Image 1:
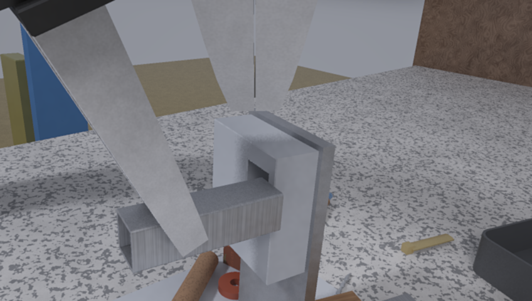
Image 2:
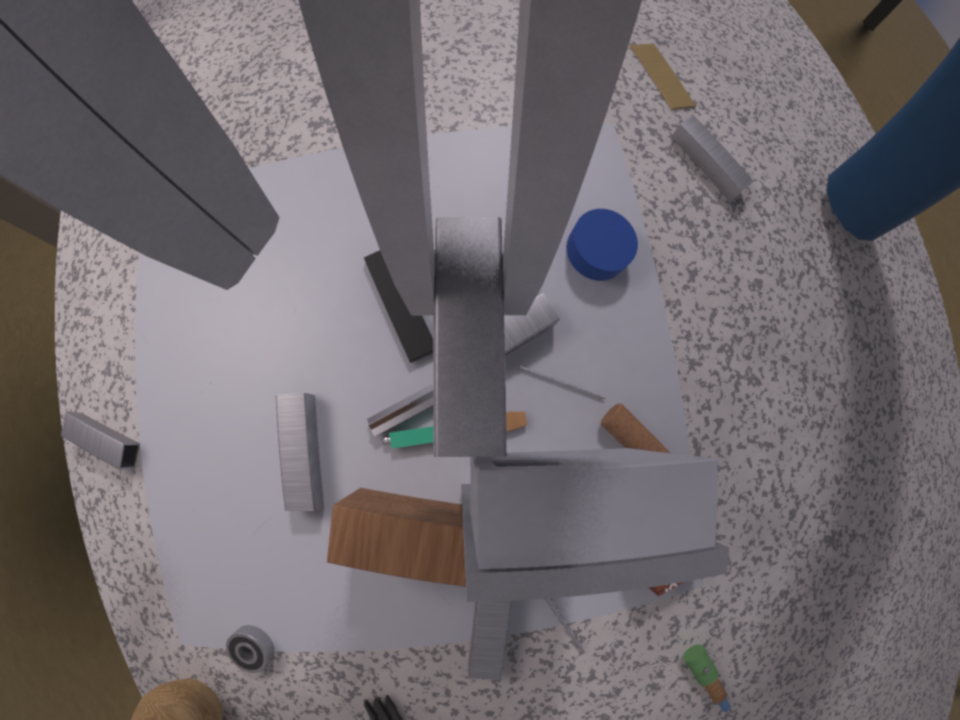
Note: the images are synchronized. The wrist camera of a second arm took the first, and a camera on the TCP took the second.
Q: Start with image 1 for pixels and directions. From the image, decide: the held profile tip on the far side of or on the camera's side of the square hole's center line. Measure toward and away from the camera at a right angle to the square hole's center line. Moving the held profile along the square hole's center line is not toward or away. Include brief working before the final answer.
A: Image 1: tip at (270, 203), square hole at (256, 185)
Image 2: tip at (470, 454), square hole at (530, 462)
Let g be the gap along the axis, d the offset away from image 1's camera, and s the offset downward in image 1
s ≈ 10.4 mm
In image 1 it looks -4.9 mm out along the axis: 0.87 g + 0.49 d - 0.01 s = -4.9
In image 2 it looks -17.6 mm across the axis (right is positive): 0.76 d - 0.65 s = -17.6
Solving: g = 2.5 mm, d = -14.3 mm
Final answer: camera's side
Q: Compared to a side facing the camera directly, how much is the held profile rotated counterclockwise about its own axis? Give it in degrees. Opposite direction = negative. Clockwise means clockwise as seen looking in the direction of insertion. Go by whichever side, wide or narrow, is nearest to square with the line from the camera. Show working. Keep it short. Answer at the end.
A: Across its tip, its midline runs from (268, 221) to (271, 184)
Square to the camera, that would run from (275, 223) to (265, 183)
So it's rolled about 35° clockwise
Final answer: -35
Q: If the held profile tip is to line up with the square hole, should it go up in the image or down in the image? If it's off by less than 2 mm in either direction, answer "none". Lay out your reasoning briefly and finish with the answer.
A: Tip at (270, 203), square hole at (256, 185)
Gap along the axis ≈ 2.5 mm
Pushed straight in, it lands at (274, 202)
Its miss has a component of 21.0 px down in the image
Scale that way ≈ 2.02 px/mm
Offset = 21.0 / 2.02 = 10.4 mm
Final answer: up
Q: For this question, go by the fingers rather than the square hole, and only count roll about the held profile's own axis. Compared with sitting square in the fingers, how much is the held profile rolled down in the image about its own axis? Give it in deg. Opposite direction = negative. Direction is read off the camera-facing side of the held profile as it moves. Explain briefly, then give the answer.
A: Across its tip, its midline runs from (268, 221) to (271, 184)
Square in the fingers, that would run from (268, 221) to (271, 184)
So it's rolled about 0°
Final answer: 0
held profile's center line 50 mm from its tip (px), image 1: (171, 228)
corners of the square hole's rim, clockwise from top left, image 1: (247, 159), (268, 174), (265, 211), (245, 194)
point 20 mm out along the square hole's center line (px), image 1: (221, 192)
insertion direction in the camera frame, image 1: [0.84, -0.15, 0.52]
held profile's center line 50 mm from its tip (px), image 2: (468, 288)
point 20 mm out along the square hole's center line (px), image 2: (530, 394)
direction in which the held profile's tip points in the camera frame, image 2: [0.01, 0.99, -0.15]
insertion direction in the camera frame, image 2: [0.01, 0.99, -0.14]
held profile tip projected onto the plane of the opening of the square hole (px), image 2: (470, 463)
